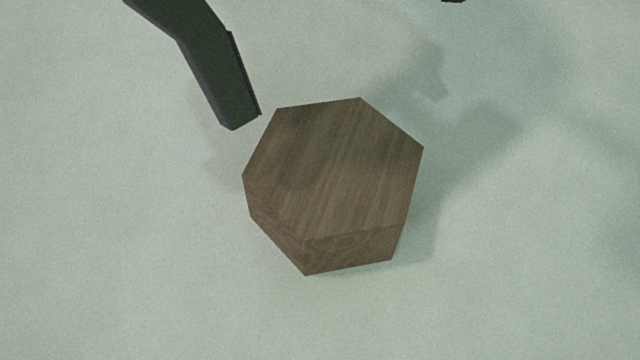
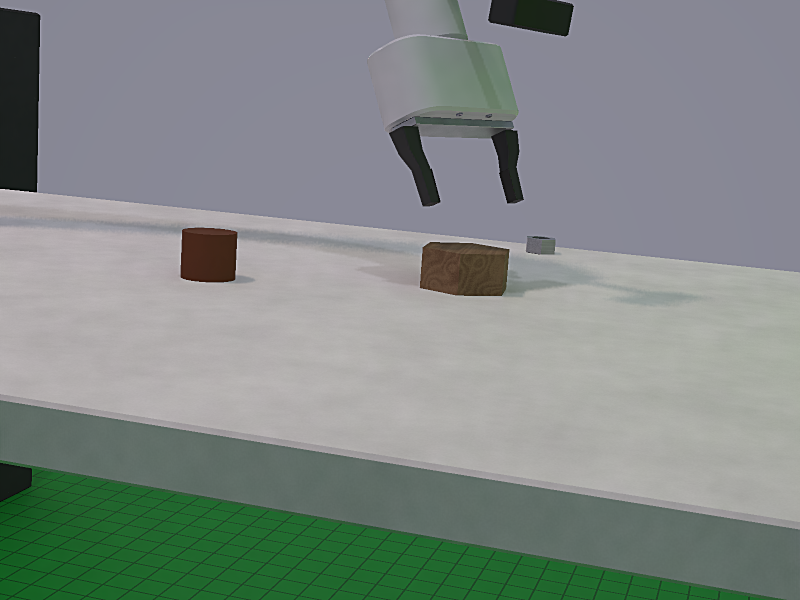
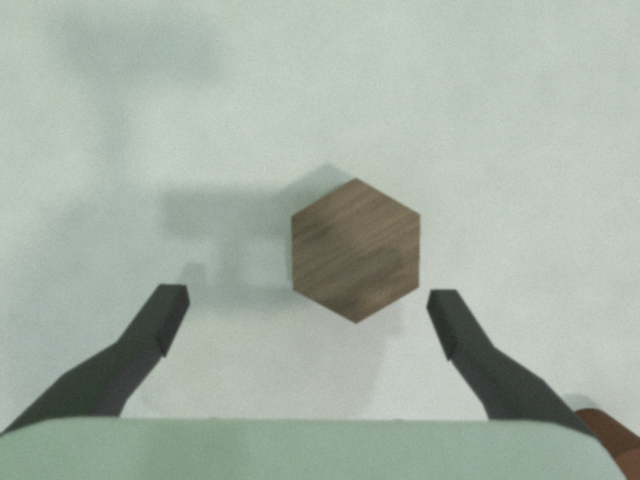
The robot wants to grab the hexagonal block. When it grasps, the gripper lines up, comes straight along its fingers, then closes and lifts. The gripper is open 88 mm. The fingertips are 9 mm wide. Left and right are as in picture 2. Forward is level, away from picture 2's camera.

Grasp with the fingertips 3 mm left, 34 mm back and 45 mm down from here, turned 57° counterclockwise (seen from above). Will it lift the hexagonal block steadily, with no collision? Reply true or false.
true
